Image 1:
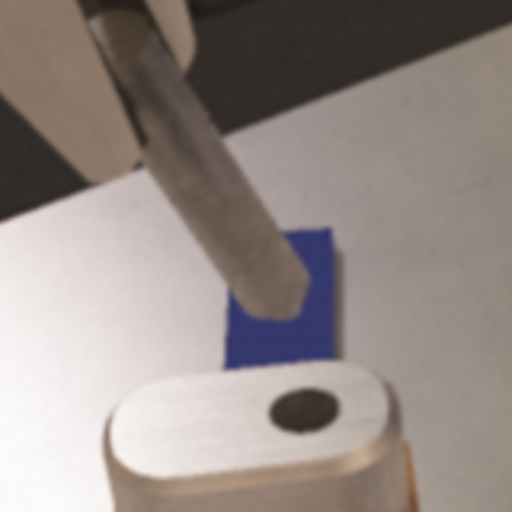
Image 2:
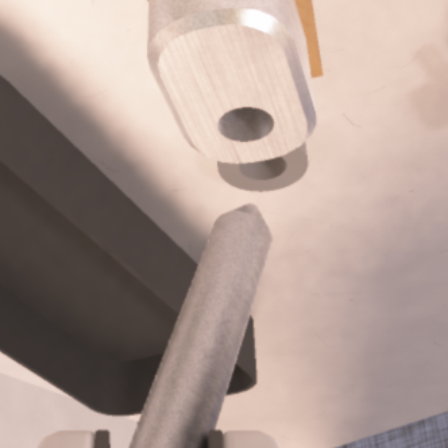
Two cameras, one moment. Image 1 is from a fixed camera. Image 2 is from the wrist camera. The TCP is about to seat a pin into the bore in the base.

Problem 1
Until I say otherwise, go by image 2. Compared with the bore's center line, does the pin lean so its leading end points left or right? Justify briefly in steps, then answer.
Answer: Leading end at (251, 208)
30 mm back along its center line: (200, 356)
If it were straight, that would be at (263, 389)
The difference has a component of 59.8 px left
At about 7.08 px/mm, that's 59.8 / 7.08 = 8.4 mm
Its tail end leans asin(8.4 / 30) = 16° that way, so its leading end points right
=> right

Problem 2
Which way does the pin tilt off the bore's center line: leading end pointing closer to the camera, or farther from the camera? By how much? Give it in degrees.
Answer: 14° farther

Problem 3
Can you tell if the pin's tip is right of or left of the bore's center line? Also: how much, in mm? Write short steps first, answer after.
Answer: Leading end at (251, 208), bore at (245, 124)
Gap along the axis ≈ 17.6 mm
Pushed straight in, it lands at (245, 124)
Its miss has a component of 0.1 px left
Scale that way ≈ 5.6 px/mm
Offset = 0.1 / 5.6 = 0.0 mm
=> 0.0 mm
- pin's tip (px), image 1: (290, 312)
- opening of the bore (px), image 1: (304, 410)
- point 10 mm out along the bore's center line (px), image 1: (297, 355)
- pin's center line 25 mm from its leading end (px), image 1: (216, 202)
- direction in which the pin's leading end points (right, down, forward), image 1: [0.18, 0.54, 0.82]
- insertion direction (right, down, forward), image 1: [-0.05, 0.77, 0.63]
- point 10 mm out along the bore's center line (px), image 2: (249, 171)
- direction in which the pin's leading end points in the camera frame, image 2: [0.30, -0.54, 0.79]
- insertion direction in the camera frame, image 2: [0.00, -0.73, 0.68]
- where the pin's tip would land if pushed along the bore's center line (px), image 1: (302, 410)
